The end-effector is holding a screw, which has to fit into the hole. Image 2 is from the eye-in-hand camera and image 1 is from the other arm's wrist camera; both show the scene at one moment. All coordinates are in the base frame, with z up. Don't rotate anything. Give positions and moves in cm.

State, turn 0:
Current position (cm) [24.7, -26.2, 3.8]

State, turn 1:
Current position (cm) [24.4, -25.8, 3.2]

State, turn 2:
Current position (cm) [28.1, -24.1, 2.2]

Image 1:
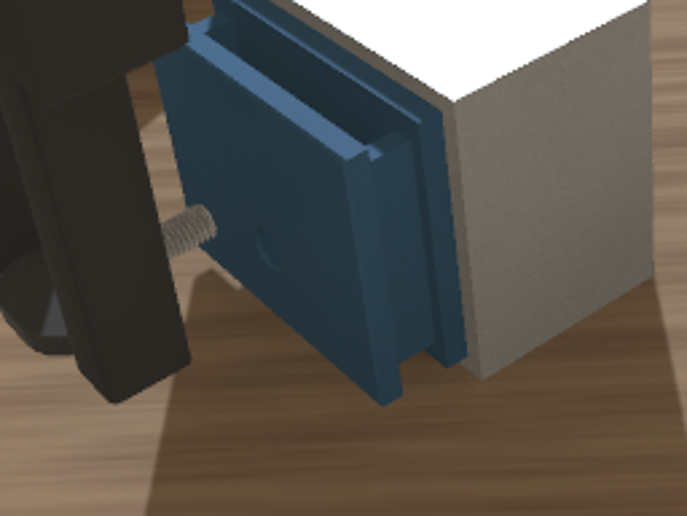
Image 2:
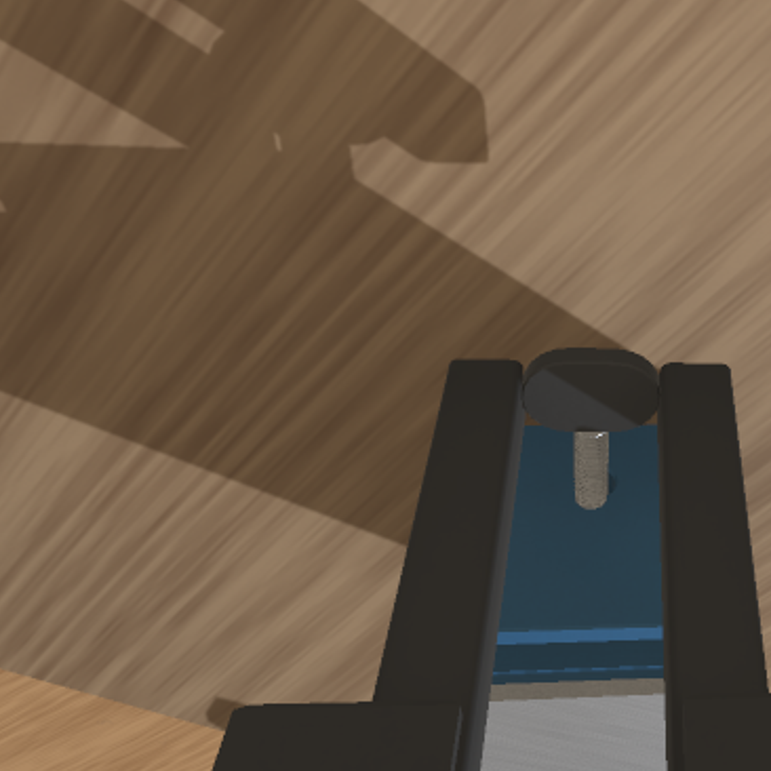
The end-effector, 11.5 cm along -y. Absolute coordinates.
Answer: [28.1, -35.6, 2.2]
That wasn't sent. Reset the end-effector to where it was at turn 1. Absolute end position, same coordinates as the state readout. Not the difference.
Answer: [24.4, -25.8, 3.2]
